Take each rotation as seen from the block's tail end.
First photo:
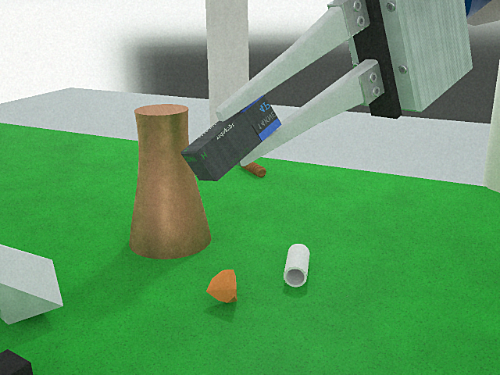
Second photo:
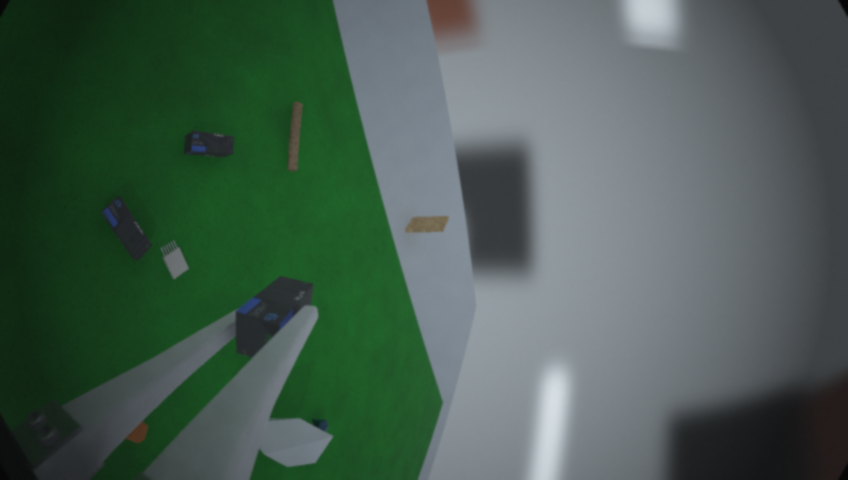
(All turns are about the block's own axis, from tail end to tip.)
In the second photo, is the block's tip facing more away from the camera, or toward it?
away
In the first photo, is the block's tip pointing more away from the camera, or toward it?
toward
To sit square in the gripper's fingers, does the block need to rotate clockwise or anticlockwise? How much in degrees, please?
13° anticlockwise
